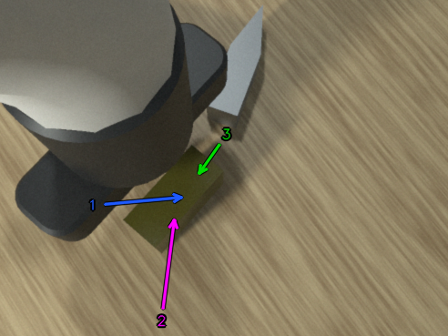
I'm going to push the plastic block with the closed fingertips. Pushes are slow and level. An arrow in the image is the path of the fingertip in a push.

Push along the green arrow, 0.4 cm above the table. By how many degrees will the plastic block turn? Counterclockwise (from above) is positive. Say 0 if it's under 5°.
0
